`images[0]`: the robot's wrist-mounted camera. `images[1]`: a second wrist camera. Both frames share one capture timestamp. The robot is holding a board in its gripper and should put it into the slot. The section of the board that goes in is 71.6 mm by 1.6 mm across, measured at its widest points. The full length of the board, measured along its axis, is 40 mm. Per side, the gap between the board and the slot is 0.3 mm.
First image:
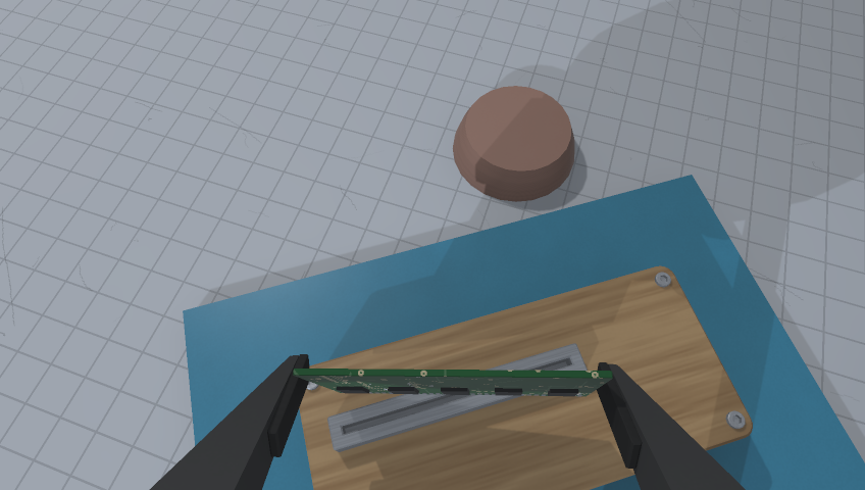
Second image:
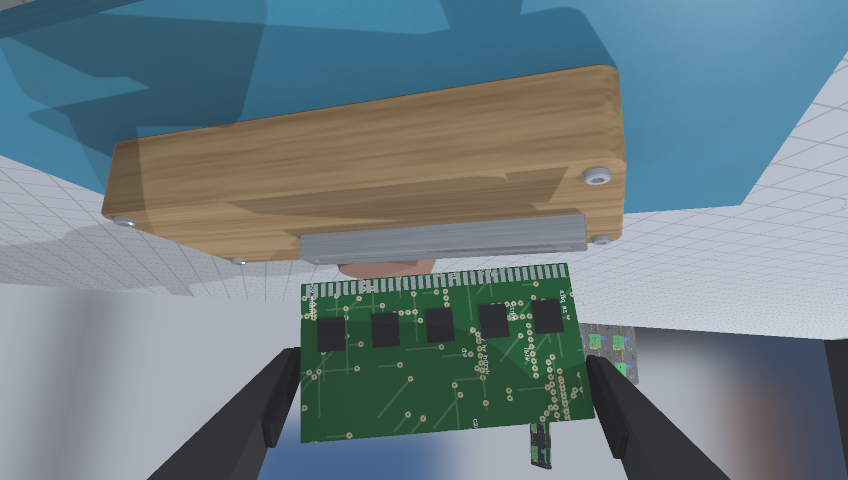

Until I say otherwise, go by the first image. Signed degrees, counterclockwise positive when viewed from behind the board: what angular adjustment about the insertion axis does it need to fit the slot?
+18
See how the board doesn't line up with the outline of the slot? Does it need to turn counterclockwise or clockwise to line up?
counterclockwise
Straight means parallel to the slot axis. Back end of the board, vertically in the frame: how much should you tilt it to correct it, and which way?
4°, up
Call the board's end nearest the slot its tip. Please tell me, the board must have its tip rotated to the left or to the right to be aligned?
To the left.
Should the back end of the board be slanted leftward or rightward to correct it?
It should be slanted rightward.
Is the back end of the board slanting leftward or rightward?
It slants leftward.
